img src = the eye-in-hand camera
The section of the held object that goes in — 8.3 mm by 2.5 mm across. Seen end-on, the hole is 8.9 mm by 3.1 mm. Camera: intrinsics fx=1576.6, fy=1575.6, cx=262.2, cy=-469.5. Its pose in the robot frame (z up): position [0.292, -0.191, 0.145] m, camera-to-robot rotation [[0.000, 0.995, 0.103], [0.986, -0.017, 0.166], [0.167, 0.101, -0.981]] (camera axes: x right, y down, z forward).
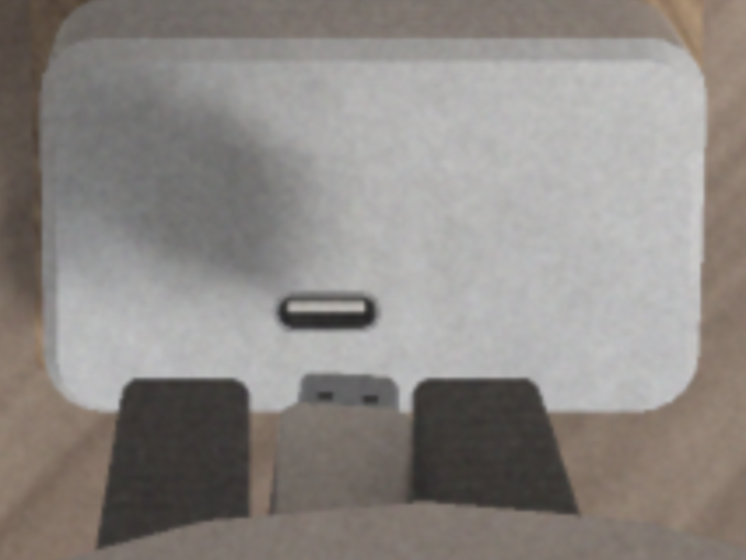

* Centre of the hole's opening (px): (326, 312)
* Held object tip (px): (349, 386)
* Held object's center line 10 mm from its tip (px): (344, 469)
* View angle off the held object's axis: 34.8°
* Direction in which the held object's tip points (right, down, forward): [0.09, -0.11, 0.99]
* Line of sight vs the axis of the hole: 32.3°

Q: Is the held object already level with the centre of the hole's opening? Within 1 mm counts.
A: No
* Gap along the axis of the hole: 9.5 mm
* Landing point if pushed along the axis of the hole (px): (343, 317)

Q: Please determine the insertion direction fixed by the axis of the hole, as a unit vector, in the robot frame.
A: [0.00, 0.17, -0.99]

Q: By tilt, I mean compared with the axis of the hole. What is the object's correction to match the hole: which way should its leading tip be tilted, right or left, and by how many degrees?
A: Left, 5.1 degrees

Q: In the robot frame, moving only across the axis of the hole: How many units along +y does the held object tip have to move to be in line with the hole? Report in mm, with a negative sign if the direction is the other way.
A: -1.5

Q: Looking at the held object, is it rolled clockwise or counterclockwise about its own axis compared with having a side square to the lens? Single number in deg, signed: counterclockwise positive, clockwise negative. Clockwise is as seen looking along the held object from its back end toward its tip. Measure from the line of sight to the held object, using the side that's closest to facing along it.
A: +2.6

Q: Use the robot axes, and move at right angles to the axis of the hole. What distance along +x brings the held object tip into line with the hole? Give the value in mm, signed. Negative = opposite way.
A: -0.6

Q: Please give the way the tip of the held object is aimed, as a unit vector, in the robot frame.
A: [-0.01, 0.25, -0.97]

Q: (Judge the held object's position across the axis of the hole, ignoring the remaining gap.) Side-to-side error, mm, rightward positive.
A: 1.4 mm
